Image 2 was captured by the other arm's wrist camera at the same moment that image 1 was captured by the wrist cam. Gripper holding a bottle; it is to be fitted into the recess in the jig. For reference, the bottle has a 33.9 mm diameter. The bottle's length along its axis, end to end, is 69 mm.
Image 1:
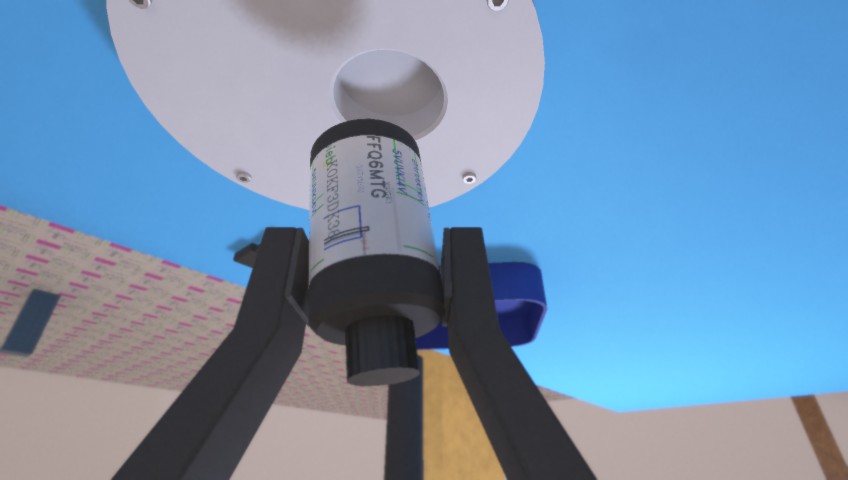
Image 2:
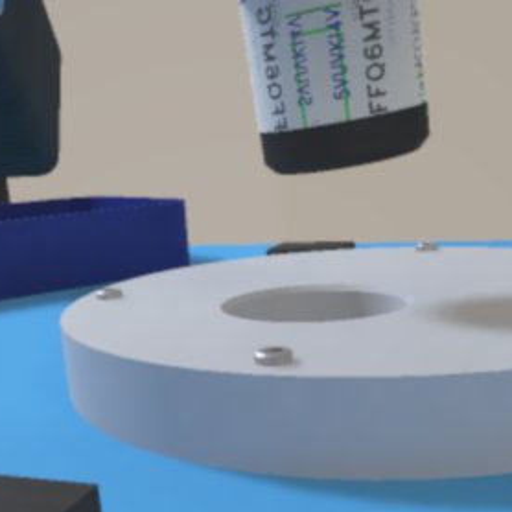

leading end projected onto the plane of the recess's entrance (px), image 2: (348, 299)
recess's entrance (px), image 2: (316, 301)
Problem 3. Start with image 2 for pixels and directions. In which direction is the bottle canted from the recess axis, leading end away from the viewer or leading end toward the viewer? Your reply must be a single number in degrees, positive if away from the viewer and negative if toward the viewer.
+4
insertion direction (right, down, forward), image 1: [0.00, -0.86, 0.51]
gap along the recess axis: 29.2 mm
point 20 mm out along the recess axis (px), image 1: (386, 143)
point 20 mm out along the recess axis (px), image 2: (313, 207)
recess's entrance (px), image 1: (389, 102)
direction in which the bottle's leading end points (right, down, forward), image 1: [-0.13, -0.85, 0.50]
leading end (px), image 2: (346, 159)
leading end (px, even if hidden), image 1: (365, 155)
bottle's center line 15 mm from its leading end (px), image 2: (337, 81)
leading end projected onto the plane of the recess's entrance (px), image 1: (371, 93)
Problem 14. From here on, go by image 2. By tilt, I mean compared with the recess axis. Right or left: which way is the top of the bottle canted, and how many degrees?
Left, 6 degrees
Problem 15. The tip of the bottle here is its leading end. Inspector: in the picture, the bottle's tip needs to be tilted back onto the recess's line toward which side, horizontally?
Left
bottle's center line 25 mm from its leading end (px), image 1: (371, 220)
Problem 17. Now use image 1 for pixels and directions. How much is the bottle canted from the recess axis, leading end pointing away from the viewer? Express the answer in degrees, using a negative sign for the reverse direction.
+1
